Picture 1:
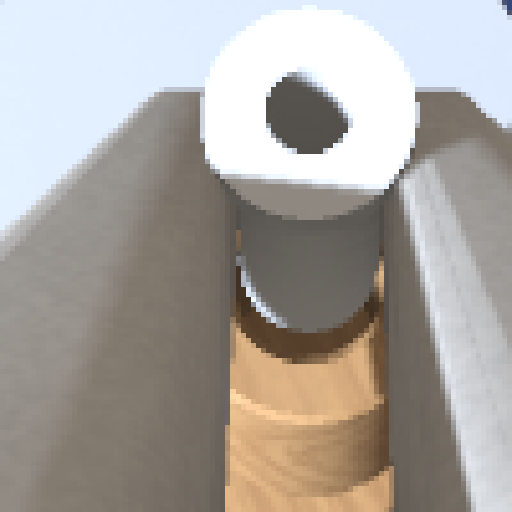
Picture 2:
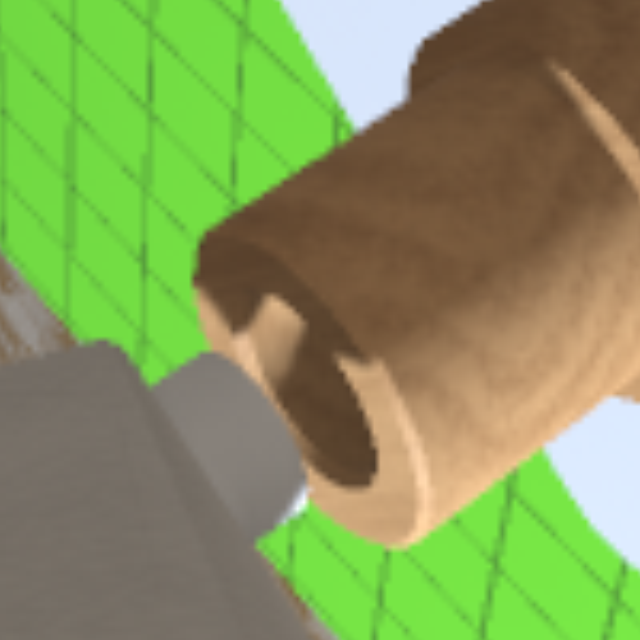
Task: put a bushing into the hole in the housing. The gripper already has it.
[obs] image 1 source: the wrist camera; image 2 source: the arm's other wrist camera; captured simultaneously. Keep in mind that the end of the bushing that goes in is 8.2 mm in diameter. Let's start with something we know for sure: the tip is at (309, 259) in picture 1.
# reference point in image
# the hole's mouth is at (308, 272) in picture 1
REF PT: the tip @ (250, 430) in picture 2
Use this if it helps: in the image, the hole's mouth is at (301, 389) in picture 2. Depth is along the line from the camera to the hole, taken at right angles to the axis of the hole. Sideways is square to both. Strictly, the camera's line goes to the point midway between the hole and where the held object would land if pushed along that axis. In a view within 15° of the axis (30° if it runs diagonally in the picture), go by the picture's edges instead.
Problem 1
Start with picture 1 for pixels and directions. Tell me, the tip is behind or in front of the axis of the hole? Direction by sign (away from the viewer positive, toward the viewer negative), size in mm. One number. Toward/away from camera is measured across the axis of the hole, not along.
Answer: 0
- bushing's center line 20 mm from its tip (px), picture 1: (309, 124)
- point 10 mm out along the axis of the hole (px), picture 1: (308, 211)
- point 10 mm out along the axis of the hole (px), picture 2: (131, 508)
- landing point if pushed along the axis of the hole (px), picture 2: (305, 391)
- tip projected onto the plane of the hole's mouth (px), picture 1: (309, 278)
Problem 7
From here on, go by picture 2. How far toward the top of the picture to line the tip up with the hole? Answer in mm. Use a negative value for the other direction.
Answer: 0
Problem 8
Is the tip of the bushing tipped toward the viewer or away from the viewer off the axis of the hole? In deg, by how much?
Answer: 0°
